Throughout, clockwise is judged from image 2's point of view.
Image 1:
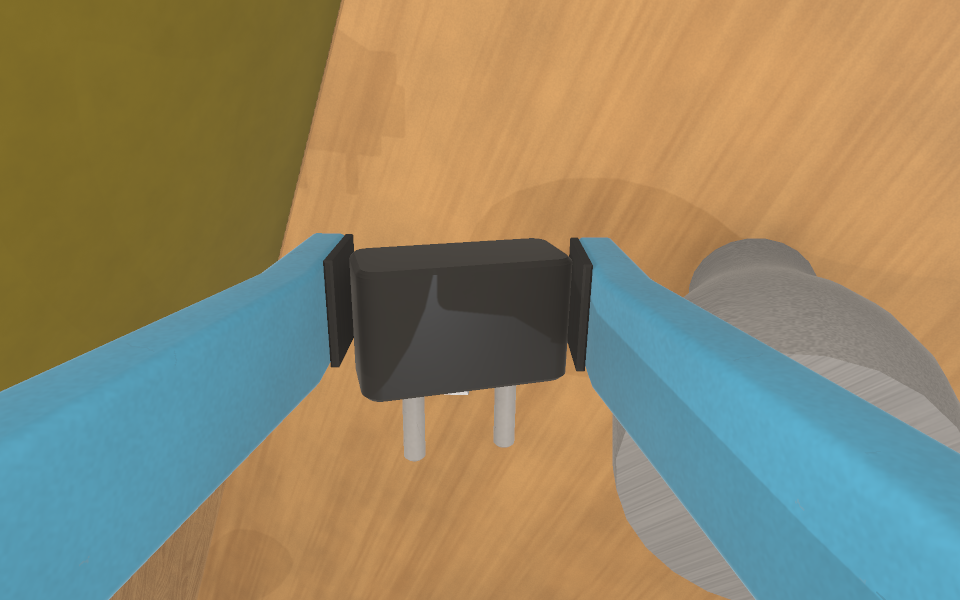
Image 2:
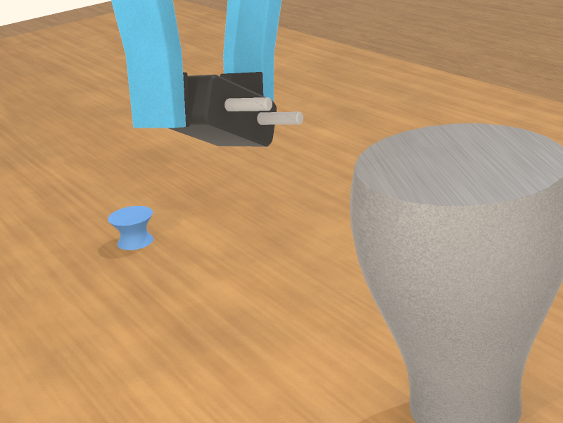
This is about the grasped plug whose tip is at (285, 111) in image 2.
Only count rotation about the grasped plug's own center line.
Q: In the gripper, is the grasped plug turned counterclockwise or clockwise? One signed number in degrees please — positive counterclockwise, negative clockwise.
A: -17

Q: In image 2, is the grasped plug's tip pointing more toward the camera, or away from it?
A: toward
